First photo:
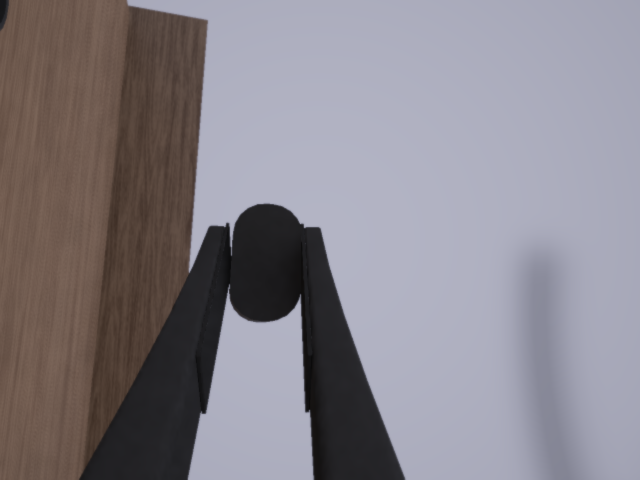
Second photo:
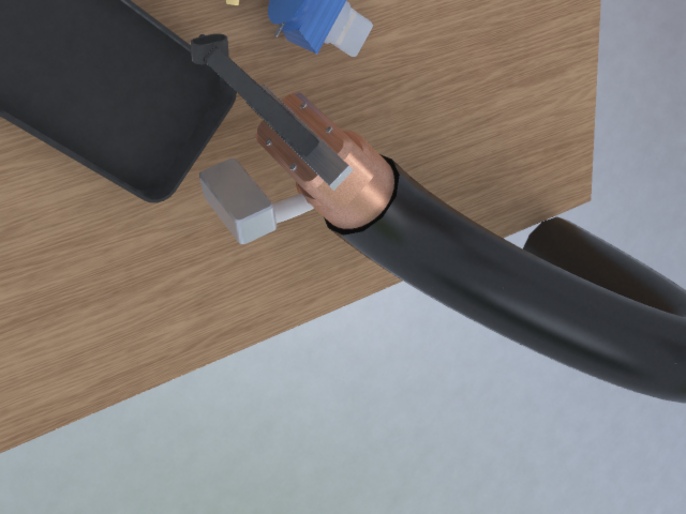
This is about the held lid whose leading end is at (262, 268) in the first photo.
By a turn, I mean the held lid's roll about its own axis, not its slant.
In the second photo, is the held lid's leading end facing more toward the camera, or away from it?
Toward

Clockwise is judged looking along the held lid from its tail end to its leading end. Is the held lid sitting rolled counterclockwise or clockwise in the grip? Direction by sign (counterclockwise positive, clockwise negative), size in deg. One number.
-2

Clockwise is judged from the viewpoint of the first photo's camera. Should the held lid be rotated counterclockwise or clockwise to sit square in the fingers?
Counterclockwise

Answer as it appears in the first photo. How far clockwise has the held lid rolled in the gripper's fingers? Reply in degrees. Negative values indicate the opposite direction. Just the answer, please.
2

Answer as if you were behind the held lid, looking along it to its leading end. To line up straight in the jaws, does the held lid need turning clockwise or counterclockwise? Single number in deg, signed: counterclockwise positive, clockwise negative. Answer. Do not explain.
2
